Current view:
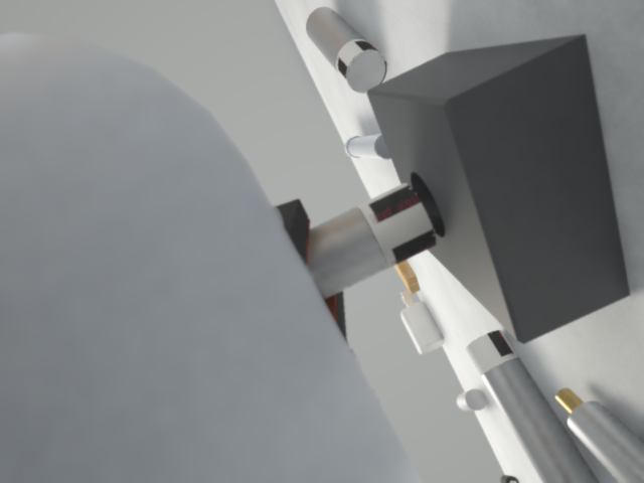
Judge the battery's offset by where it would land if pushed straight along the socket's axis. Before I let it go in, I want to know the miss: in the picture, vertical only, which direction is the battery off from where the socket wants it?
Down

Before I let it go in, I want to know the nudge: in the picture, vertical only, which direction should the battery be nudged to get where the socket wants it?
Up
